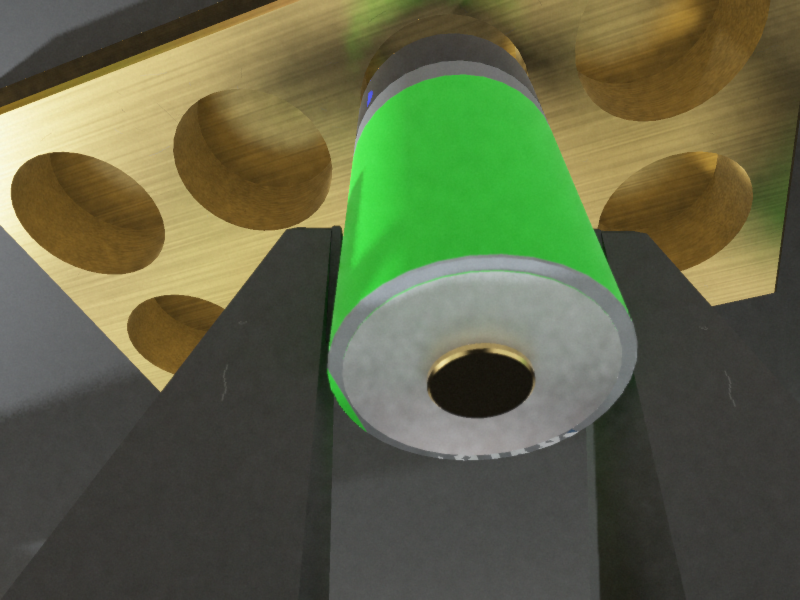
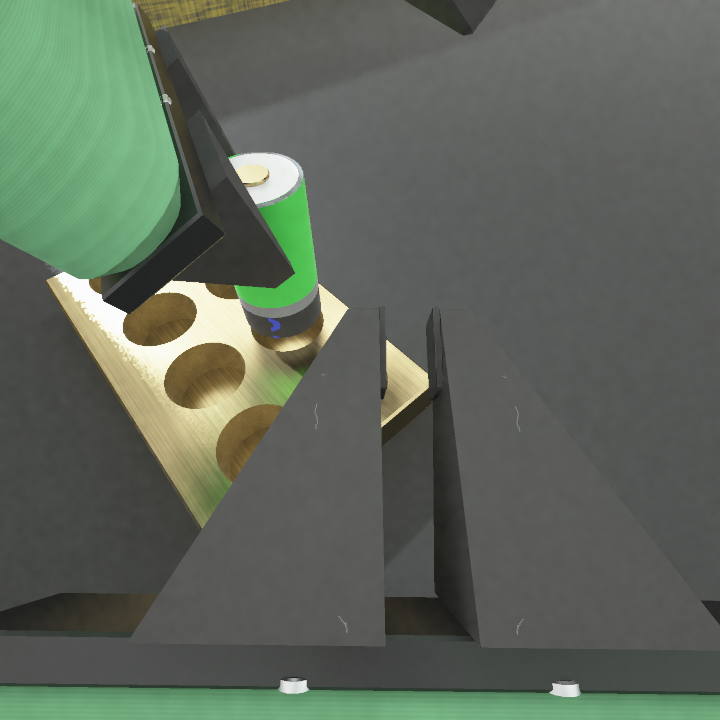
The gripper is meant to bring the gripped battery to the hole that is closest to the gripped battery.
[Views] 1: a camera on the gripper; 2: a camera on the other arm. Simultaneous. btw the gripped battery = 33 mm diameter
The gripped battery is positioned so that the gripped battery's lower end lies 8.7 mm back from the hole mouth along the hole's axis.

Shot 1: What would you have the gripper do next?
It's lined up and straight, so push it straight in.
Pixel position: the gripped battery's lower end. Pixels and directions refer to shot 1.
(447, 125)
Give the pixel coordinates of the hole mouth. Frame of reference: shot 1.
(444, 105)
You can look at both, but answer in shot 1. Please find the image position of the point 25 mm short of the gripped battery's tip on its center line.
(456, 198)
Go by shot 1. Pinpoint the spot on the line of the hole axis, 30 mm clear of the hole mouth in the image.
(454, 184)
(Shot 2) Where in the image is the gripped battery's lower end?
(283, 309)
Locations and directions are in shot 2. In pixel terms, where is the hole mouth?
(287, 322)
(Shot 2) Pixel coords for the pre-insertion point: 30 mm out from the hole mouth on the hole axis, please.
(275, 272)
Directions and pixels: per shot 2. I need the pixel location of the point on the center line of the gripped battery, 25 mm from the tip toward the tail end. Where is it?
(273, 265)
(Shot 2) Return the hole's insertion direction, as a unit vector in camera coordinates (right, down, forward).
[0.01, 0.58, 0.81]
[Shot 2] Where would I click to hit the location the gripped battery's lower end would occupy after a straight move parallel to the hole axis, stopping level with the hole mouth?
(286, 322)
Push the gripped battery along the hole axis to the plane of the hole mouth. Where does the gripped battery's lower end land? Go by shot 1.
(444, 106)
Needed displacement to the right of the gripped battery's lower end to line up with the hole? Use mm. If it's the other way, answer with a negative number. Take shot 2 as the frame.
0.2
